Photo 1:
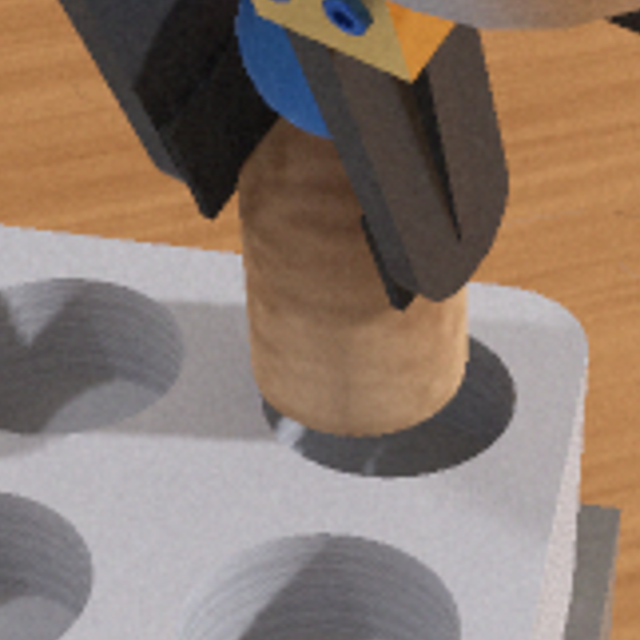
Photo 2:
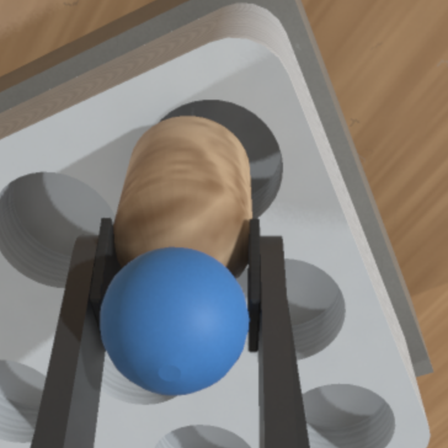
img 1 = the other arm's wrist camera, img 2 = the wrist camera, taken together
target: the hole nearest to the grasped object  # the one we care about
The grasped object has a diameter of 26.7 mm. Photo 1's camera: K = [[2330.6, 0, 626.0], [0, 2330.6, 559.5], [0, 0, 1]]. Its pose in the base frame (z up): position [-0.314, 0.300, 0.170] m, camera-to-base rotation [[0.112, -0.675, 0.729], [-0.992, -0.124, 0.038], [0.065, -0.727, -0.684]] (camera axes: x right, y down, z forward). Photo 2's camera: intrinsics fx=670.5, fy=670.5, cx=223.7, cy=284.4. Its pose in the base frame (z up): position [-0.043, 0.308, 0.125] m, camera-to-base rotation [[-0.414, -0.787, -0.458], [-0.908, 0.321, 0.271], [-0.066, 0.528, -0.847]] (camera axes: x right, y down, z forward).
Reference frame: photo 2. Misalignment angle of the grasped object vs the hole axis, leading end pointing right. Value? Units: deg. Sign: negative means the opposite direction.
-5

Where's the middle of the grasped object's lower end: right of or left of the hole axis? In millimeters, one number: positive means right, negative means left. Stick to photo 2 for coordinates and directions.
-4.8

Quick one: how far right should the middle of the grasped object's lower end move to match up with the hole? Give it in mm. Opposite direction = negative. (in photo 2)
4.8

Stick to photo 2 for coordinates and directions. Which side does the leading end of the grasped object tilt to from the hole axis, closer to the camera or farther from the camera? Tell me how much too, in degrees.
5° closer
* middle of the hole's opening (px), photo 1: (389, 394)
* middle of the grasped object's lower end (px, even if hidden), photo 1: (359, 361)
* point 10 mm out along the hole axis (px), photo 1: (389, 331)
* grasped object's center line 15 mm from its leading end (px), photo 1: (356, 272)
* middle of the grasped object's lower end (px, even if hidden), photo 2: (189, 171)
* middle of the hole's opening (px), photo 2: (212, 169)
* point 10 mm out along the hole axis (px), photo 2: (208, 187)
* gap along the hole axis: 2.8 mm
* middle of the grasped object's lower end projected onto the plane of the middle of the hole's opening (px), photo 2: (191, 167)
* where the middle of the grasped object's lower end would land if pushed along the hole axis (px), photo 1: (359, 378)
